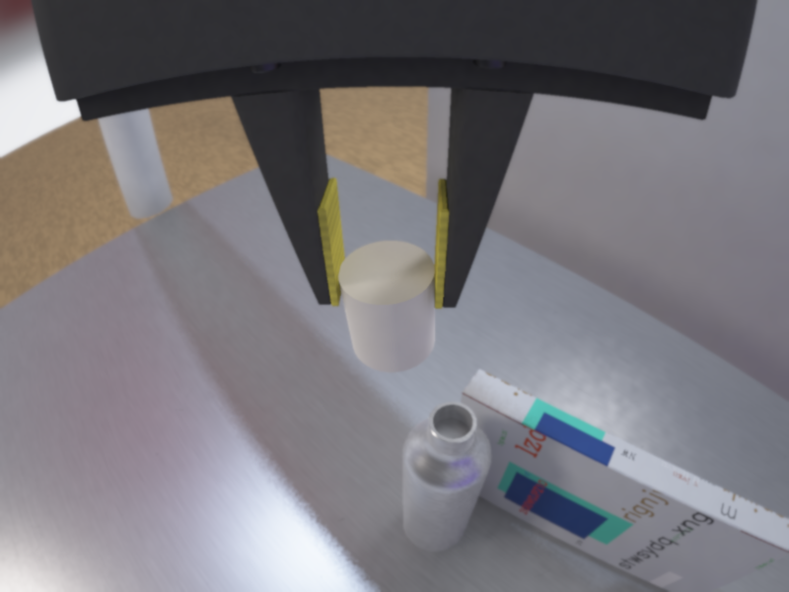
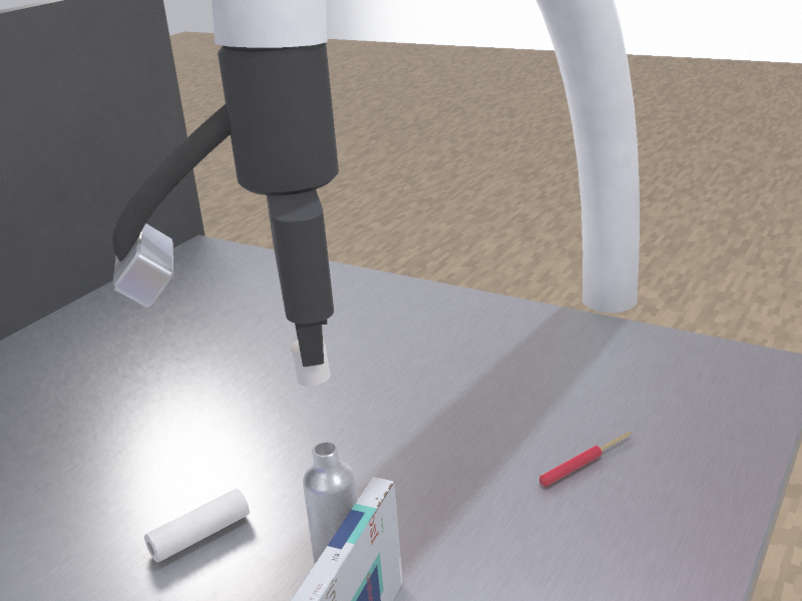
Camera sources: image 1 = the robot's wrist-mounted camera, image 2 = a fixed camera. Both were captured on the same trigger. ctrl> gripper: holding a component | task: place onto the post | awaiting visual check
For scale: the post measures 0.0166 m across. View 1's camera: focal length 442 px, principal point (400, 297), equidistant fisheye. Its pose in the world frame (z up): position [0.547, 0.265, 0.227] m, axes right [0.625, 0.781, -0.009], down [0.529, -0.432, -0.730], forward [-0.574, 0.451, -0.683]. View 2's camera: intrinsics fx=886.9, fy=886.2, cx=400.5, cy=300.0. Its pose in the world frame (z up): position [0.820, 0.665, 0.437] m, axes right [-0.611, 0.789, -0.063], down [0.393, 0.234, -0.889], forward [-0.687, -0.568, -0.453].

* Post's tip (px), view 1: (453, 421)
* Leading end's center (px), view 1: (393, 339)
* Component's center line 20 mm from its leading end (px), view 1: (387, 283)
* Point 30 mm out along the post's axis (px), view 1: (461, 366)
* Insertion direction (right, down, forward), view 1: [0.01, 0.73, 0.68]
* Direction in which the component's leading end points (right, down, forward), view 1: [0.06, 0.71, 0.70]
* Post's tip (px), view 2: (324, 448)
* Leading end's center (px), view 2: (313, 378)
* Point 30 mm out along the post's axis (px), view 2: (319, 409)
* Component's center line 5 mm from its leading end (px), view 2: (312, 371)
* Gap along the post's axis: 42.0 mm
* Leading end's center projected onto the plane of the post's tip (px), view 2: (320, 432)
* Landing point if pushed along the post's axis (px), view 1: (396, 421)

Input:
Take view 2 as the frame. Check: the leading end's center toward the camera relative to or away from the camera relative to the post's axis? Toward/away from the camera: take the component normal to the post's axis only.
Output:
Away

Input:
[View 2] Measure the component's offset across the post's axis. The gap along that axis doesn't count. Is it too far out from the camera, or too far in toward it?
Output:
Too far out from the camera, 19.0 mm.

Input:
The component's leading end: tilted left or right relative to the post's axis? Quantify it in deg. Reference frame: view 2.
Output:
Right, 2°

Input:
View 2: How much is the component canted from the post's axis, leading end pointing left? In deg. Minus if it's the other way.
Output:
-2

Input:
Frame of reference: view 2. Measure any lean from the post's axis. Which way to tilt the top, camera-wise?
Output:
Toward the camera.
